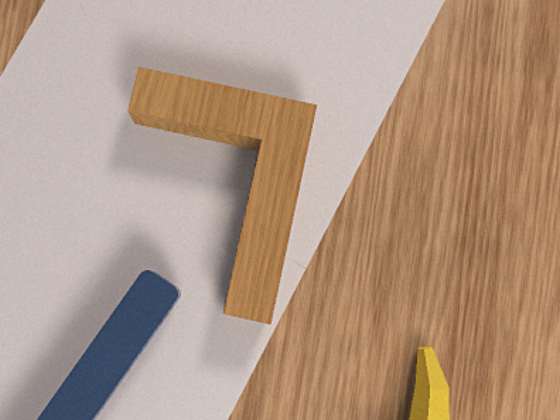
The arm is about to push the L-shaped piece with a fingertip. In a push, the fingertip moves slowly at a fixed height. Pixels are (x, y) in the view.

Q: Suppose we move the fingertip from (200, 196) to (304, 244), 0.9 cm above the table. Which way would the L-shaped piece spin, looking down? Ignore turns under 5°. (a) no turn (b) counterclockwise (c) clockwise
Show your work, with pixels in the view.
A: In the view, it goes mostly right.
The center of mass is at (242, 171).
The push's line passes below the center of mass.
Pushing right, below the center of mass, turns it counterclockwise.
Answer: b
